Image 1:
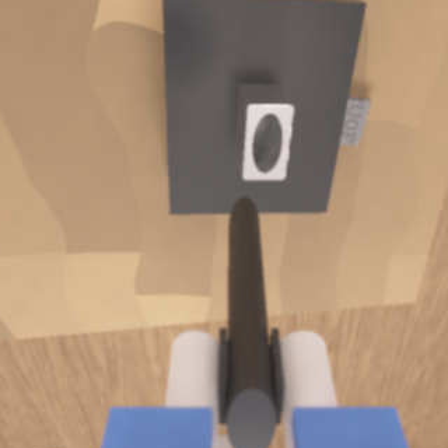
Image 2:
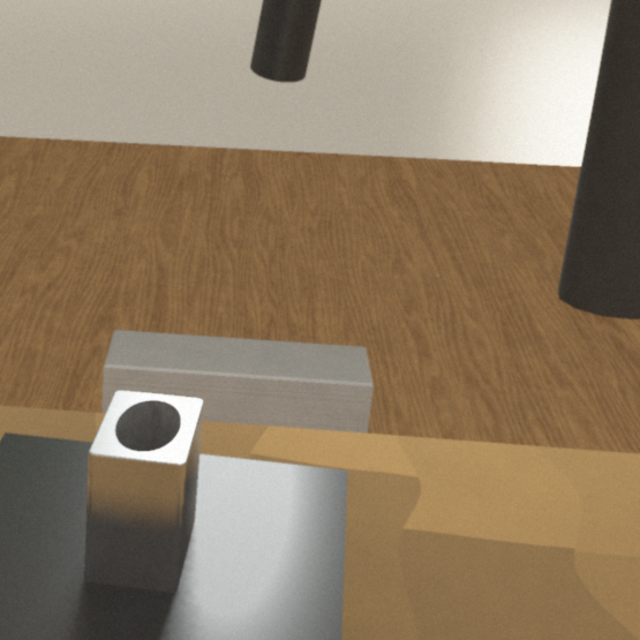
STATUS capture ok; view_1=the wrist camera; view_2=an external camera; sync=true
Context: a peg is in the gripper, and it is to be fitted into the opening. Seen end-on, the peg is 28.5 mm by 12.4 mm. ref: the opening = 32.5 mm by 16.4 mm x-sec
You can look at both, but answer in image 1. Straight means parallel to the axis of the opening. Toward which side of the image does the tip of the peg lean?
Right

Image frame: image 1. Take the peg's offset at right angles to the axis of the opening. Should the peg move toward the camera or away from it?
away

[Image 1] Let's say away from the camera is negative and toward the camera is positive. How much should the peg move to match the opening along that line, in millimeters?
-10.3 mm

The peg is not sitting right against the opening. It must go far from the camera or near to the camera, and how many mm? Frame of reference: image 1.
Far from the camera, by 10.3 mm.

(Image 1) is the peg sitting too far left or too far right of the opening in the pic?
too far left

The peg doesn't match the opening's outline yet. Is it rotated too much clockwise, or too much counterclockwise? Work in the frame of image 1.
It's rotated too much counterclockwise.
